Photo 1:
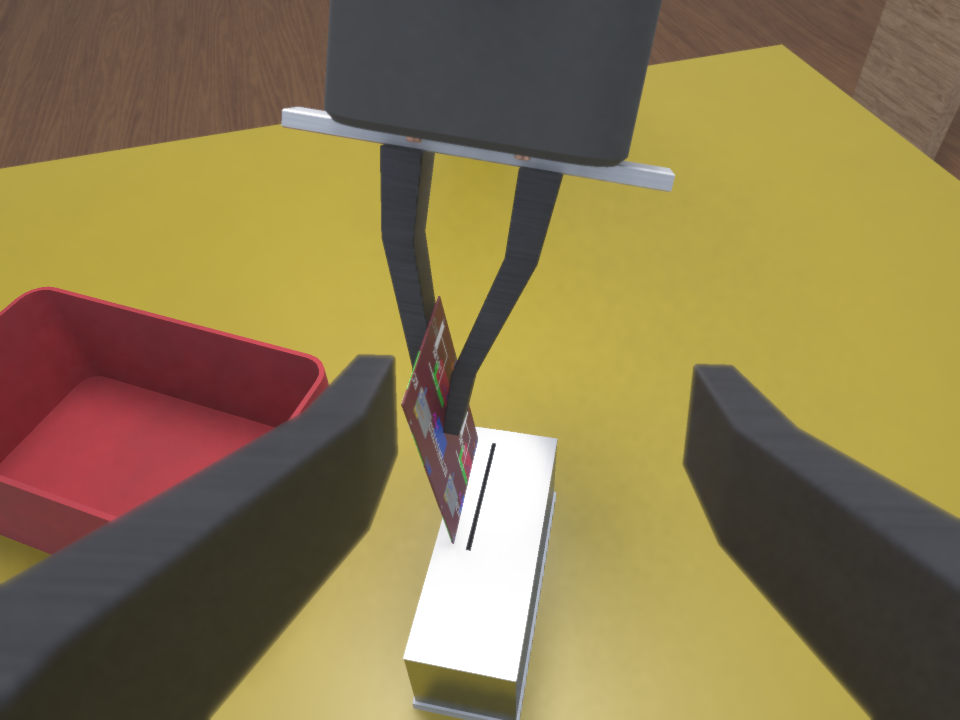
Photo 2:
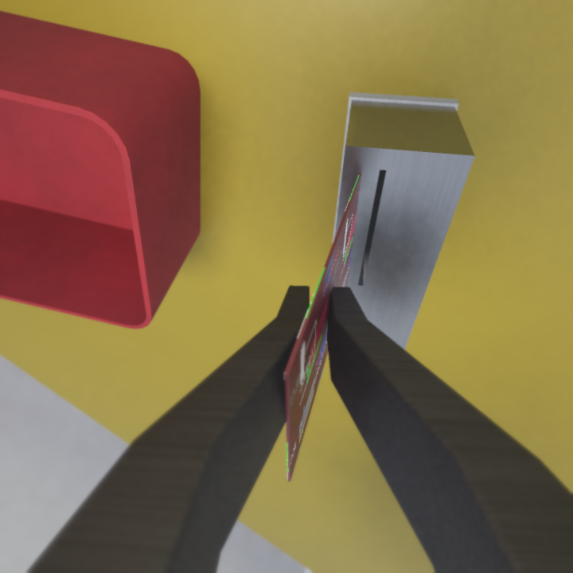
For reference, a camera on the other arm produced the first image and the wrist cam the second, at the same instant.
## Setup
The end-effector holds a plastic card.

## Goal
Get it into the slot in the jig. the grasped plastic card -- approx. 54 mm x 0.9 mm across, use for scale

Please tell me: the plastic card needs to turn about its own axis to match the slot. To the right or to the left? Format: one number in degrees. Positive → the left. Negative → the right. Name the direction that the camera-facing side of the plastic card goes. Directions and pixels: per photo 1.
1
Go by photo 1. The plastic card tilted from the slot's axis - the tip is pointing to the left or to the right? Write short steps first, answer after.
Tip at [466, 488]
50 mm back along its center line: [442, 413]
If it were straight, that would be at [459, 415]
The difference has a component of 17.0 px to the left
At about 2.61 px/mm, that's 17.0 / 2.61 = 6.5 mm
Its tail end leans asin(6.5 / 50) = 7° that way, so its tip points to the right
So: Right
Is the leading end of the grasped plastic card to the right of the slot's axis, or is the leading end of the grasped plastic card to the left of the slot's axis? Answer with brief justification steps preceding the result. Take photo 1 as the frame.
Tip at [466, 488], slot at [481, 493]
Gap along the axis ≈ 1.8 mm
Pushed straight in, it lands at [466, 491]
Its miss has a component of 15.4 px to the left
Scale that way ≈ 2.31 px/mm
Offset = 15.4 / 2.31 = 6.7 mm
So: Left
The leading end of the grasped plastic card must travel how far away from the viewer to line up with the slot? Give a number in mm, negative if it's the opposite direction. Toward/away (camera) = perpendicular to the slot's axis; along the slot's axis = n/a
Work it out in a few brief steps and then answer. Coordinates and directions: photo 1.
Photo 1: tip at [466, 488], slot at [481, 493]
Photo 2: tip at [352, 236], slot at [370, 235]
Let g be the gap along the axis, d the offset away from photo 1's camera, and s the offset to the right in photo 1
s ≈ -6.6 mm
In photo 1 it looks 2.4 mm out along the axis: 0.55 g + 0.84 d + 0.02 s = 2.4
In photo 2 it looks 0.3 mm out along the axis: 0.58 g - 0.8 d - 0.11 s = 0.3
Solving: g = 1.8 mm, d = 1.8 mm
So: -1.8
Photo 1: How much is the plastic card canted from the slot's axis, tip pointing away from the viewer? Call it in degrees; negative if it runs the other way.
-3
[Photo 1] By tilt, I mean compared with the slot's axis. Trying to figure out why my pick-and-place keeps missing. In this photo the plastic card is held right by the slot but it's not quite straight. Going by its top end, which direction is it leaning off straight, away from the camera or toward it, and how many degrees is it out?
Away from the camera, 3°
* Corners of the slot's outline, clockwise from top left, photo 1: [491, 442], [496, 443], [470, 550], [465, 549]
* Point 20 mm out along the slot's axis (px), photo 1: [480, 466]
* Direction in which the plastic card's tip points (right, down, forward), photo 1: [0.17, 0.70, 0.69]
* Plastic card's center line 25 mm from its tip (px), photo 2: [339, 276]
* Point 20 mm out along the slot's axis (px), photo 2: [369, 267]
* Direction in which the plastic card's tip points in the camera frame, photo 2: [0.30, -0.66, 0.69]
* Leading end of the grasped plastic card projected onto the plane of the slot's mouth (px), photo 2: [352, 233]
